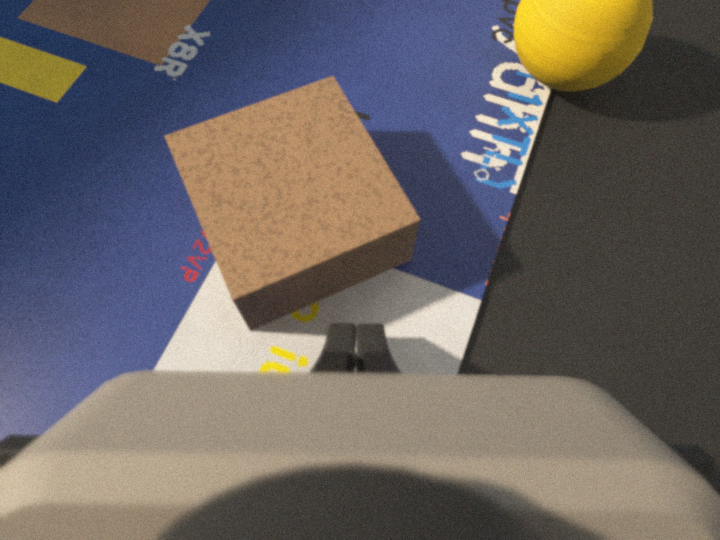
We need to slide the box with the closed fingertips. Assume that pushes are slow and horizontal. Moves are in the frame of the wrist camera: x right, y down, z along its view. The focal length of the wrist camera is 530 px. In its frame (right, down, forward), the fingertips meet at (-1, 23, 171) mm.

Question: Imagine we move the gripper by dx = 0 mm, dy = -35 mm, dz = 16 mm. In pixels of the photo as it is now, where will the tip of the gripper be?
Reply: (356, 234)

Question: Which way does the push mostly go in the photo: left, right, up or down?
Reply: up

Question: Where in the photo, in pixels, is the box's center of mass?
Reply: (292, 200)

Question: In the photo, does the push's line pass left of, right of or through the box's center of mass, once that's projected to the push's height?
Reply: Right of it

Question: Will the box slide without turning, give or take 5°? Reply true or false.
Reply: false

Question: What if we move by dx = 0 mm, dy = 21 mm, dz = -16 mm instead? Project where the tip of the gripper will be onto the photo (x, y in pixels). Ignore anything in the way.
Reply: (355, 420)
